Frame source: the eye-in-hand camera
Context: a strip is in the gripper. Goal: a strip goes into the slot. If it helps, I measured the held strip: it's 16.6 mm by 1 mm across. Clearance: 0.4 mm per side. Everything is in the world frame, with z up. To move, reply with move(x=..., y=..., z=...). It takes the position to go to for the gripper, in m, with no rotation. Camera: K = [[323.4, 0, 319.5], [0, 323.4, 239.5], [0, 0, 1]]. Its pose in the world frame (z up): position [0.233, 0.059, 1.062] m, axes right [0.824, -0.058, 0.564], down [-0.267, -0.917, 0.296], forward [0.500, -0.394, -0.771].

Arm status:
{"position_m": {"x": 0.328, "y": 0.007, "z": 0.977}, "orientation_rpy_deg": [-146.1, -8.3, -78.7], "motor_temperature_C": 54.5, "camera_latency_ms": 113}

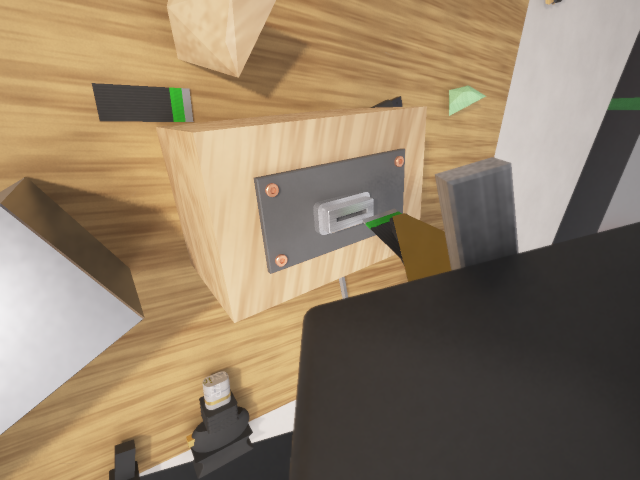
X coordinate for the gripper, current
0.328 m

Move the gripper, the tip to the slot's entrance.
move(x=0.316, y=0.009, z=0.973)
